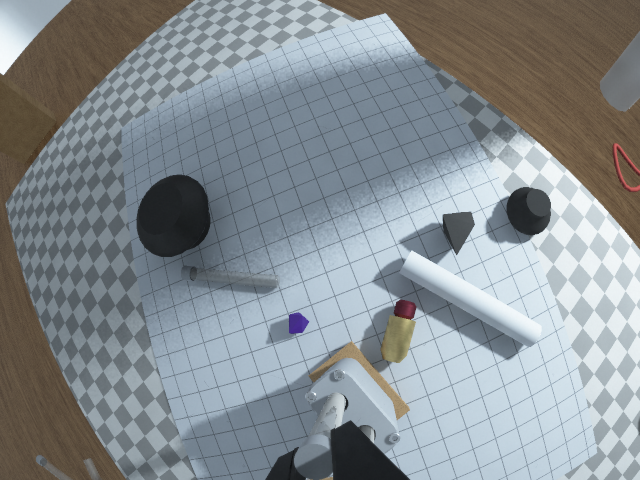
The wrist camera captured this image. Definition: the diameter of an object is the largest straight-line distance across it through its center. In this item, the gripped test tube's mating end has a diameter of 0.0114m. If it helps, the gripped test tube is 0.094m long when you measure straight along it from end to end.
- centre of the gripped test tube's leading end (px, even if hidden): (336,401)
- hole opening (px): (337,403)
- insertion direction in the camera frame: [0.16, 0.24, 0.96]
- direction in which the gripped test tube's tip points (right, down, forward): [0.12, 0.25, 0.96]
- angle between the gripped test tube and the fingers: 13 degrees
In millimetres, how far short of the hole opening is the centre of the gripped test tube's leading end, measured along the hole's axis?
Hard to tell when looking along the axis: probably 0 to 17 mm. A look from the side would help.
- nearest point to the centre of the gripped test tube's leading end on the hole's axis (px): (336,404)
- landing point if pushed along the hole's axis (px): (336,400)
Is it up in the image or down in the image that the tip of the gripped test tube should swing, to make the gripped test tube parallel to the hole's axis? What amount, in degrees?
0 degrees
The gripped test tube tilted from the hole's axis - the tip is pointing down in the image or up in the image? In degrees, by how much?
0 degrees
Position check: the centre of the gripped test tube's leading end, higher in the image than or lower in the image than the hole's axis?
higher
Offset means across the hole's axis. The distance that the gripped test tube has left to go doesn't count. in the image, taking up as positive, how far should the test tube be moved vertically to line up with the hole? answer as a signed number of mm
-1.7 mm
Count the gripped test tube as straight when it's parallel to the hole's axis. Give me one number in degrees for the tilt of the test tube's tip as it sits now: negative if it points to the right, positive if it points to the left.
+2°
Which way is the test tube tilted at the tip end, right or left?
Left
